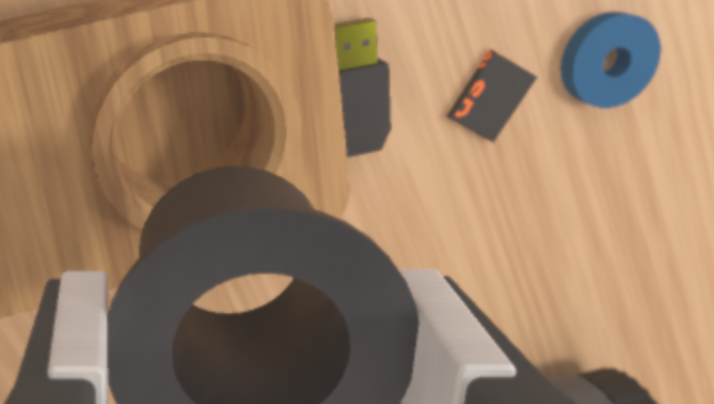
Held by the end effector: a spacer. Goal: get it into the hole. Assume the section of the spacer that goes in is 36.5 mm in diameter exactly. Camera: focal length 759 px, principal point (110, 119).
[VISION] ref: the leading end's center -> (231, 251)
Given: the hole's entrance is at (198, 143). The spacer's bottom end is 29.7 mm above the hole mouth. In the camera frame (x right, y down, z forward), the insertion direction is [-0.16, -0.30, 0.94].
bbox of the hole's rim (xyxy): [117, 62, 278, 218]
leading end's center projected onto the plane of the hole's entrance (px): (192, 192)
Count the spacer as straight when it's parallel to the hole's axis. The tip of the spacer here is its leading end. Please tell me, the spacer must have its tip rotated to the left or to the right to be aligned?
To the left.
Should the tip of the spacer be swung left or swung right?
It should be swung left.
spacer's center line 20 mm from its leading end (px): (247, 307)
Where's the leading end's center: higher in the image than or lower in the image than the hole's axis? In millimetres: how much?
12.3 mm lower
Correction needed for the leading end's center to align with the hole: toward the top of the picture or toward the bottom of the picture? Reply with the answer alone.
up
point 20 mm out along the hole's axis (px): (224, 175)
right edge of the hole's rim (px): (278, 138)
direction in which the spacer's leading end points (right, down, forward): [0.01, -0.31, 0.95]
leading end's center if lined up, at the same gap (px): (239, 194)
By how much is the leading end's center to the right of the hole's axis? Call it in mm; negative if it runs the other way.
-1.1
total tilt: 10°
